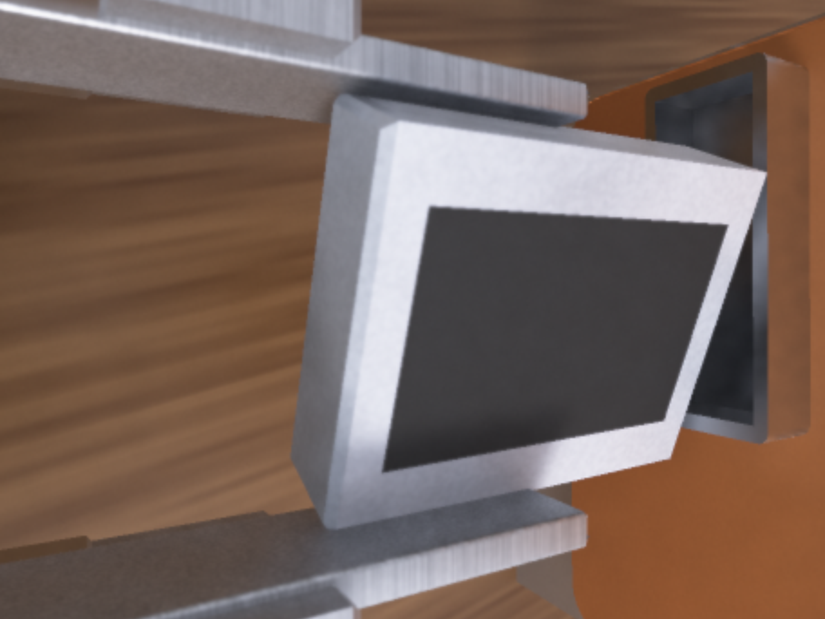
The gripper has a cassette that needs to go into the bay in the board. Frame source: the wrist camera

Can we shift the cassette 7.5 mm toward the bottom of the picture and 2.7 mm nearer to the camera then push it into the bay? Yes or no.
No. That move goes the wrong way. Twist the cassette 23 degrees anticlockwise, as seen from its back end. Shift the cassette 7.5 mm toward the top of the picture and 2.7 mm nearer to the camera. Then guide it straight in.
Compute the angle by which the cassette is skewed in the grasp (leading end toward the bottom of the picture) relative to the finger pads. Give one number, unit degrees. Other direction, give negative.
-1
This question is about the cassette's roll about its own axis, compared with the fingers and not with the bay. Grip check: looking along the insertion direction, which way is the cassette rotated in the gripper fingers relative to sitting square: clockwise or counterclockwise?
Clockwise
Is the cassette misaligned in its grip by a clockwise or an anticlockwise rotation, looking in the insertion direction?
Clockwise
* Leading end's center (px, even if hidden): (683, 305)
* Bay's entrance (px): (700, 251)
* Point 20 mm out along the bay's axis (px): (589, 247)
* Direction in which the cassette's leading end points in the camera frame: [0.81, -0.02, 0.59]
